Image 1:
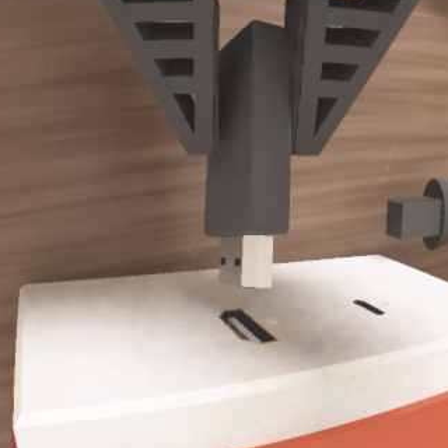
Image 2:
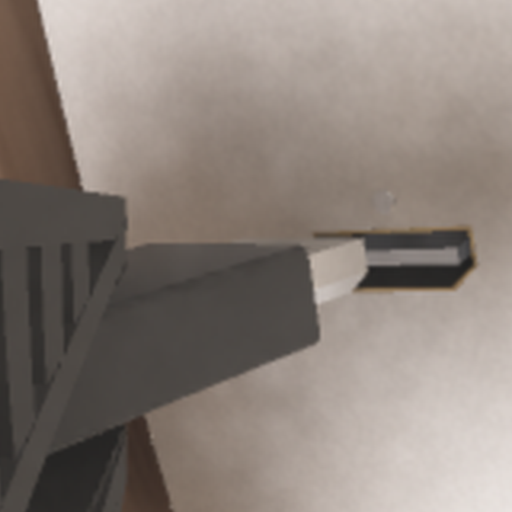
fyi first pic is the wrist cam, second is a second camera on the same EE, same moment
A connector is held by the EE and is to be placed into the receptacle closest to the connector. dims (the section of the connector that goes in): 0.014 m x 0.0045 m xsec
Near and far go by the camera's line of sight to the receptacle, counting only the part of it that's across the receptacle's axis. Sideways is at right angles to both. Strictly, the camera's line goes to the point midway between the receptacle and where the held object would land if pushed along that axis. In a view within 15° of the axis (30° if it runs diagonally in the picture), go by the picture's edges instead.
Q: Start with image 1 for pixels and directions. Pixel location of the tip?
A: x=240, y=286

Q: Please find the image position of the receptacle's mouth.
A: x=243, y=325

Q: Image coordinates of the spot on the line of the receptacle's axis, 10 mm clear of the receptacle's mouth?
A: x=246, y=268

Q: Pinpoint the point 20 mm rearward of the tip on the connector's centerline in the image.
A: x=244, y=174

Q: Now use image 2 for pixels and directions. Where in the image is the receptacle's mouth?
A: x=395, y=260

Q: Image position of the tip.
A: x=307, y=263

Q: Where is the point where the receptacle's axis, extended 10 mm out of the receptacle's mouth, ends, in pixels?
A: x=342, y=302

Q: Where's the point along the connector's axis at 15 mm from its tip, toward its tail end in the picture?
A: x=169, y=308

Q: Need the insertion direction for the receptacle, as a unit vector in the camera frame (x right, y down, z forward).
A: [0.41, -0.46, 0.79]

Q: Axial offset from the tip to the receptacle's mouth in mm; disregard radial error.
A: 5.0 mm

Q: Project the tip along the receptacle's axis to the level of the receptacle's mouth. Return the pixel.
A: x=334, y=244

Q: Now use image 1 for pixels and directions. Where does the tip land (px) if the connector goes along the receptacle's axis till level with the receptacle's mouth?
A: x=239, y=312

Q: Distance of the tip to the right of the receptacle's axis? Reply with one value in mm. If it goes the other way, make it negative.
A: -0.8

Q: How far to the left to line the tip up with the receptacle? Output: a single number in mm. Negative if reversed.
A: -0.8

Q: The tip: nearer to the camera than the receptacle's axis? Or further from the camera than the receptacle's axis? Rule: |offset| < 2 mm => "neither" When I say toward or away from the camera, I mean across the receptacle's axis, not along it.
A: further

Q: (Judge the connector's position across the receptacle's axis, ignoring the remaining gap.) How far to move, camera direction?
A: 5.9 mm toward the camera.

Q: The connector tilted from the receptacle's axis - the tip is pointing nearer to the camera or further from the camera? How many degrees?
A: 16 degrees nearer

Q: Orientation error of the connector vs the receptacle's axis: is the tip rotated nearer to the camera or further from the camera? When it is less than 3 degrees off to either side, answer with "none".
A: nearer
